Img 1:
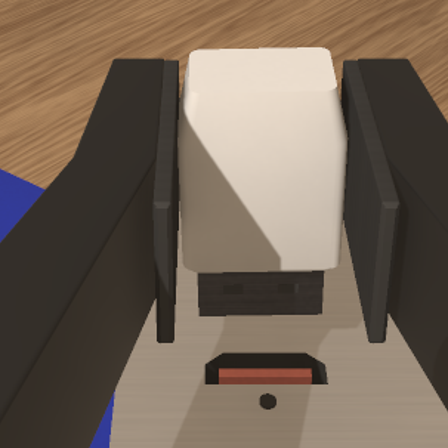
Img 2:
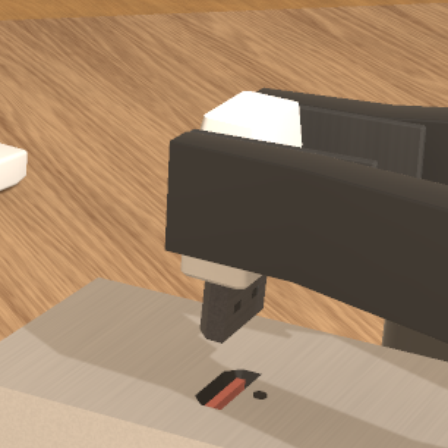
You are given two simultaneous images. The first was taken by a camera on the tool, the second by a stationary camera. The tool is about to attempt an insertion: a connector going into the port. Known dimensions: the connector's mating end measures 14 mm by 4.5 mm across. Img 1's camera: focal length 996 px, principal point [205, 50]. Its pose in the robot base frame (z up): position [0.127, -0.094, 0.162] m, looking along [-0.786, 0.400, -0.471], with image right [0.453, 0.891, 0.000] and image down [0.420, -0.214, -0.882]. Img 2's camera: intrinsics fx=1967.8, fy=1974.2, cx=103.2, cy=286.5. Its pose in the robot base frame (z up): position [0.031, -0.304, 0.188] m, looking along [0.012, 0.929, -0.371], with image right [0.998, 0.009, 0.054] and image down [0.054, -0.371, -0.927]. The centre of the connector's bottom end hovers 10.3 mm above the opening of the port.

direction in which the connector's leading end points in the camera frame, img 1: [0.02, 0.87, 0.50]
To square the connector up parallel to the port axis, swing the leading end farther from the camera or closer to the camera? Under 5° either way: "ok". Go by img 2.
ok
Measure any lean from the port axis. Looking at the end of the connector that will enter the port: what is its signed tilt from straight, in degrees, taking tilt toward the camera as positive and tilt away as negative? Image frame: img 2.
-2°
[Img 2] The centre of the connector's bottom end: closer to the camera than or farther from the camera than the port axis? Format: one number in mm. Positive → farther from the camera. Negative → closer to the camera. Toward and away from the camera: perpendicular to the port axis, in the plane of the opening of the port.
-0.9
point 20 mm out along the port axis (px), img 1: [270, 236]
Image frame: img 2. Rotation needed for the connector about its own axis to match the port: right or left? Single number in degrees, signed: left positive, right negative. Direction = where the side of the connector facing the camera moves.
0
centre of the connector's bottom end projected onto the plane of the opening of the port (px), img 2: [223, 389]
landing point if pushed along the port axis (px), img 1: [257, 368]
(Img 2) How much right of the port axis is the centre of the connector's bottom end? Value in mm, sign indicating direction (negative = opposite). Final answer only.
-0.3
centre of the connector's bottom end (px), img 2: [228, 323]
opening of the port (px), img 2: [225, 387]
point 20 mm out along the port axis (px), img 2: [236, 256]
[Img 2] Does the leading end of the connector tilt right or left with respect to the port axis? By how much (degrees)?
left, 1°
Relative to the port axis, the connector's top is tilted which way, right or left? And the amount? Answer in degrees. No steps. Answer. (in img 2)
right, 1°
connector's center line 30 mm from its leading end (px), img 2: [250, 120]
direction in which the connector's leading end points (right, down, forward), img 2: [-0.07, 0.91, 0.40]
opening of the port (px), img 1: [265, 368]
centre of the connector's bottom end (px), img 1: [259, 302]
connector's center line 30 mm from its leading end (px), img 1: [261, 82]
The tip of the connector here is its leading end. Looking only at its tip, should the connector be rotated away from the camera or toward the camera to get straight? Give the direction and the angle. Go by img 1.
Toward the camera, 2°
